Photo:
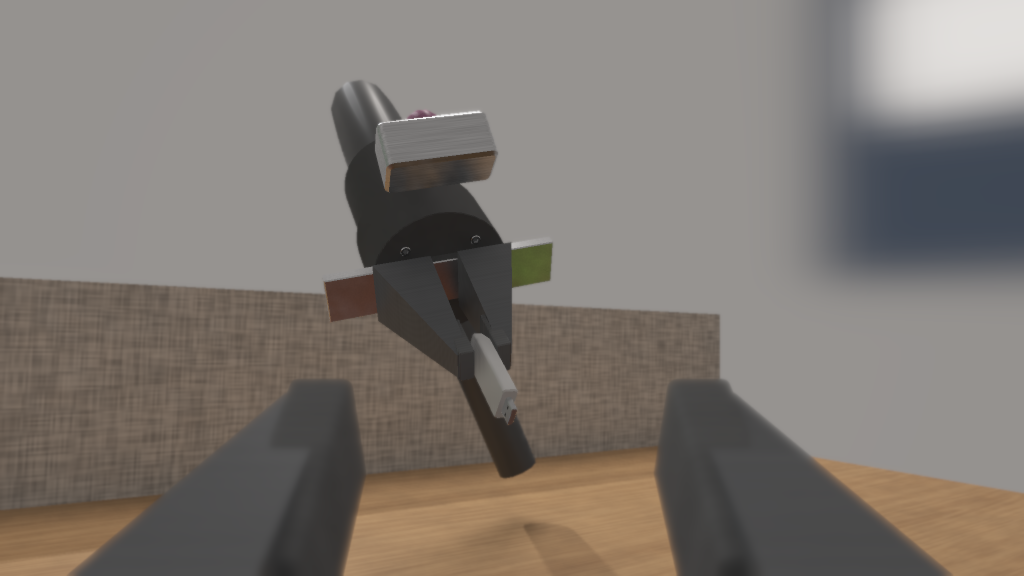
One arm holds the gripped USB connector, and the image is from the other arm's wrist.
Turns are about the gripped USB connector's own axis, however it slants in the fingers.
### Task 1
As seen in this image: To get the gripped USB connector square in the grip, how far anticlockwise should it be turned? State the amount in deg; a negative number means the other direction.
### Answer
+16
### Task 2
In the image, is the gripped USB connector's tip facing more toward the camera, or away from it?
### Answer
toward
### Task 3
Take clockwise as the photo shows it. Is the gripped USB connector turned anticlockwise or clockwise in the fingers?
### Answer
clockwise
